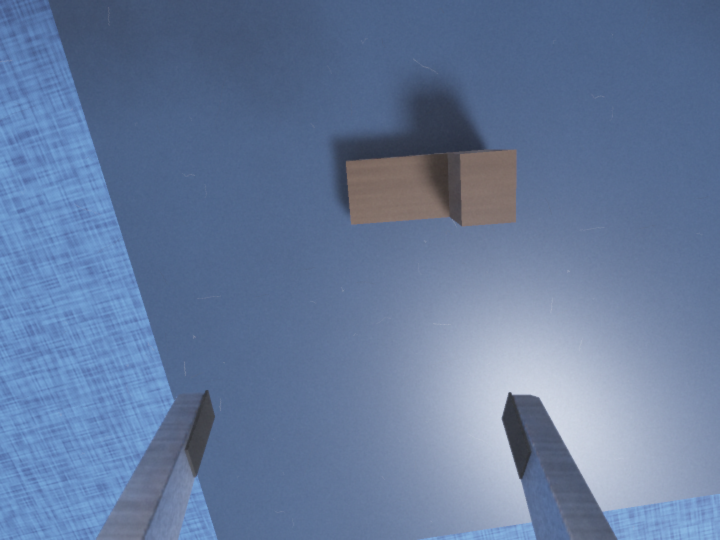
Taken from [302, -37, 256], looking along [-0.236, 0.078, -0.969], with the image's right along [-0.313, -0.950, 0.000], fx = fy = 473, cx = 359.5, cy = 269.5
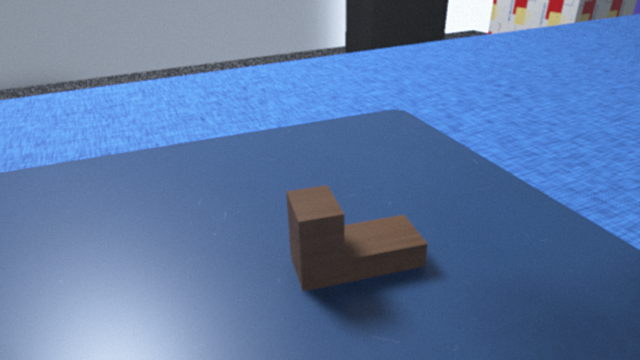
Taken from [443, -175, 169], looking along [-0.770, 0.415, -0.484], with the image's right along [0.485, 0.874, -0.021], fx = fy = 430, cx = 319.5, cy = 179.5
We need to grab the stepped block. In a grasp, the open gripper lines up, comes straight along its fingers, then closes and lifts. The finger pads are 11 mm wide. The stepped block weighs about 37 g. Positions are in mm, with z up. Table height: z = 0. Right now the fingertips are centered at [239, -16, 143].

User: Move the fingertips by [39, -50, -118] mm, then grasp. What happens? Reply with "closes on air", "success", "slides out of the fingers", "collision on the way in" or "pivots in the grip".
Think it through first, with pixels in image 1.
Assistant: Open fingertips: [350, 177] and [513, 178]
Their height above the table: 25 mm
Way in: clear.
The fingers overlap it by 25 mm from their tips.
Width at the pads: 23 mm
Once gripped, the pads press on it head-on.
Weight: about 37 g
Center of mass: [441, 186]
The pads can hold that.
Answer: success

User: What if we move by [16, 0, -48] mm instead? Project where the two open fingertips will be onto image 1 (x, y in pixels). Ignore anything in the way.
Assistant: [235, 295] and [454, 296]

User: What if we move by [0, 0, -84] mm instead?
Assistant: [269, 303] and [448, 304]

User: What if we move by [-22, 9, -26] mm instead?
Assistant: [238, 427] and [472, 429]

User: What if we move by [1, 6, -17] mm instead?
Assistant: [210, 377] and [469, 378]
